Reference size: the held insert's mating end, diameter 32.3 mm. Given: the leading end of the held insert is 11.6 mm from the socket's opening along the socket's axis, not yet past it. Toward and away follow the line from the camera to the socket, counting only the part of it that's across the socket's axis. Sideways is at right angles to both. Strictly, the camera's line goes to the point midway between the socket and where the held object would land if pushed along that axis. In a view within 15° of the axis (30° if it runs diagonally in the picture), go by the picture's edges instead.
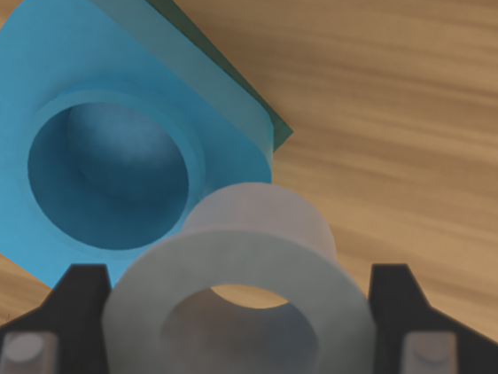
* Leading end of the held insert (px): (256, 255)
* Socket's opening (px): (108, 180)
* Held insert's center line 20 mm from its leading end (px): (246, 311)
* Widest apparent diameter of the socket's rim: 166 px
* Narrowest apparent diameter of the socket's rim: 142 px
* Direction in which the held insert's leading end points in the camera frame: [0.05, -0.42, 0.91]
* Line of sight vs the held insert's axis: 29.3 deg
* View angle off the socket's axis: 27.5 deg
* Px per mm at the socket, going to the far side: 4.2
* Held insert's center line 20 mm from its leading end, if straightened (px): (252, 312)
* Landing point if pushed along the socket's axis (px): (258, 229)
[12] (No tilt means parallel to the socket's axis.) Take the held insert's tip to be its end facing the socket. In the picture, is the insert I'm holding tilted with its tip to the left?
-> No
